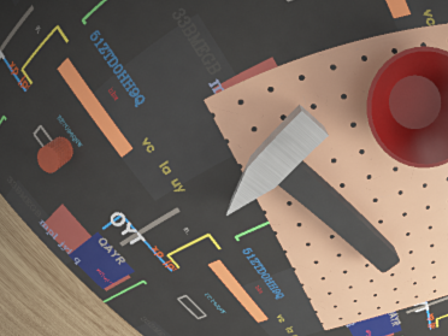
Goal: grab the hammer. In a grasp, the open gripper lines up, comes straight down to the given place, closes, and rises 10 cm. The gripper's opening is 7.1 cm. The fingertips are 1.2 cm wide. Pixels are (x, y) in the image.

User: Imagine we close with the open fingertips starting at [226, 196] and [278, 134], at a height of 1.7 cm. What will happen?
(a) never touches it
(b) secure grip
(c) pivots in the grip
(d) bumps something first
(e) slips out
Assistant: d
